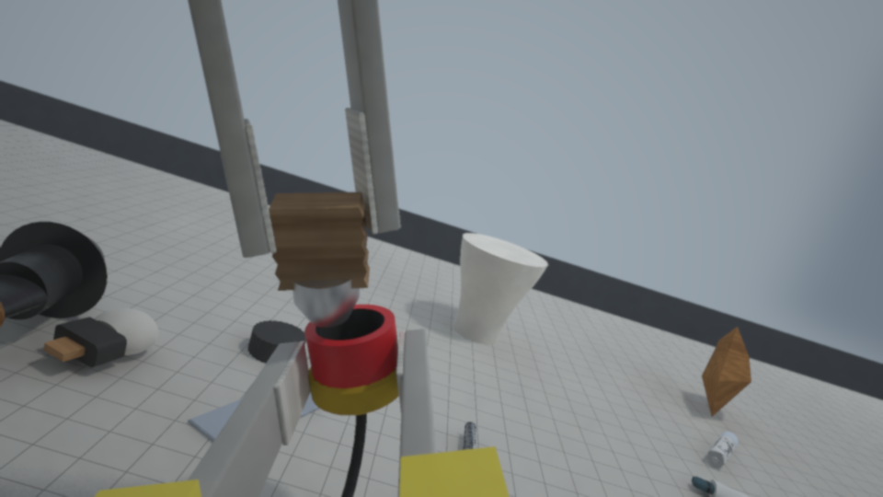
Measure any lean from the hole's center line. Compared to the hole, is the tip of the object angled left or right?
Left.
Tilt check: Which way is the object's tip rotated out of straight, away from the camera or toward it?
The tip is rotated 11° away from the camera.
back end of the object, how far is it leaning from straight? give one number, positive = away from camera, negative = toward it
-11°
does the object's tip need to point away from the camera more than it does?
no
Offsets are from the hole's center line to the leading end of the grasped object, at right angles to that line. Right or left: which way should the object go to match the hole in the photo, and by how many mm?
Right, 6.0 mm
